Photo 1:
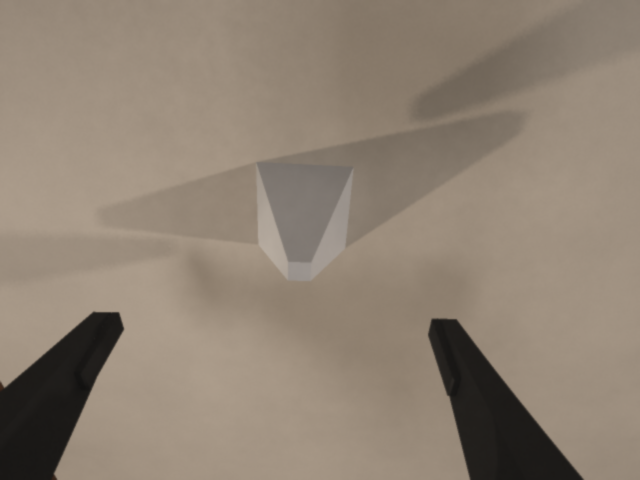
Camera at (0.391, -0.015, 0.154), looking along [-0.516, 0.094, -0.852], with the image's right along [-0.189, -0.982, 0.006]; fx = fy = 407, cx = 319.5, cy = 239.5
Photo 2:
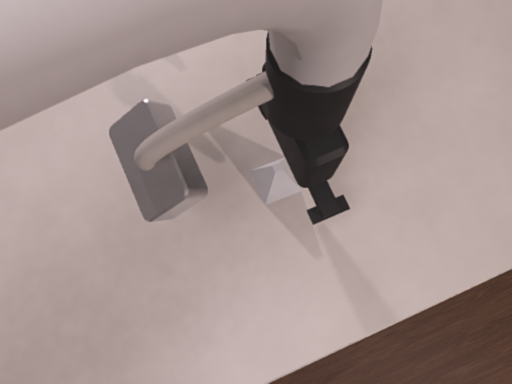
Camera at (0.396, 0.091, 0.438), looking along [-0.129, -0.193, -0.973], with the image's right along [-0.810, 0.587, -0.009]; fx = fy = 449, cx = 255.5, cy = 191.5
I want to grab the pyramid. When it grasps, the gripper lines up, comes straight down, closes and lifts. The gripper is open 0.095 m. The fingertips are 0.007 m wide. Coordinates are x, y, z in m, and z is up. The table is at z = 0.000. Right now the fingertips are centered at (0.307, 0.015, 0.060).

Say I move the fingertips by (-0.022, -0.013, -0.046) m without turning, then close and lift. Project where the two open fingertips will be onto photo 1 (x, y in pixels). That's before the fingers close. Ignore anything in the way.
(217, 278) and (437, 282)

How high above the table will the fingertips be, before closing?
0.014 m

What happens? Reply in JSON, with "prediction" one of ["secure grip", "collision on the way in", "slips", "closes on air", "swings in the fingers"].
{"prediction": "closes on air"}

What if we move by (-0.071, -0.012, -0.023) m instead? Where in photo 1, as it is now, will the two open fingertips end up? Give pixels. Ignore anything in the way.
(238, 398) and (451, 401)

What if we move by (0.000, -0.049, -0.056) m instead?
(288, 209) and (515, 215)

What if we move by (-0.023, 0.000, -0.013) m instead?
(165, 340) and (423, 345)

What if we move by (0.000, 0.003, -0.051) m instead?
(164, 236) and (392, 241)

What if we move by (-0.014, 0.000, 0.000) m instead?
(140, 350) and (431, 356)

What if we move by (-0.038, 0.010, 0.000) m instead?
(143, 401) and (407, 405)
